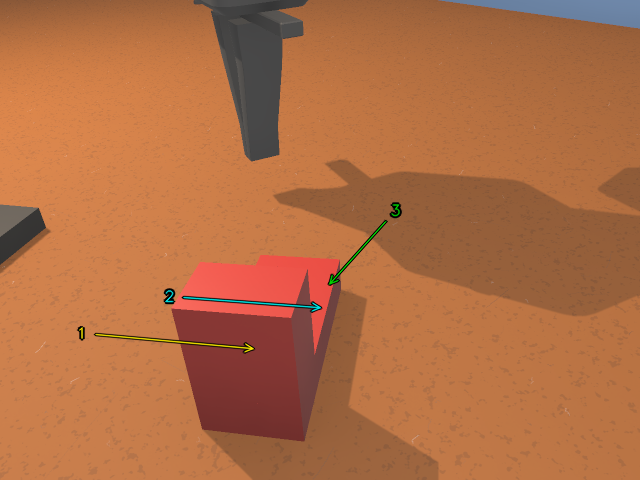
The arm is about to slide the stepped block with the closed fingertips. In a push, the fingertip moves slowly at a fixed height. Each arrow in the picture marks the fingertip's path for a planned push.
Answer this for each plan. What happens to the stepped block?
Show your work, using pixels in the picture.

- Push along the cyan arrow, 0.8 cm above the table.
Center of mass: (268, 334)
Path: (183, 297) to (320, 307)
Looking along the push, its line passes 2.7 cm left of the center of mass.
Pushing on the left turns it clockwise.
Answer: It slides, and turns clockwise by about 45° (seen from above).
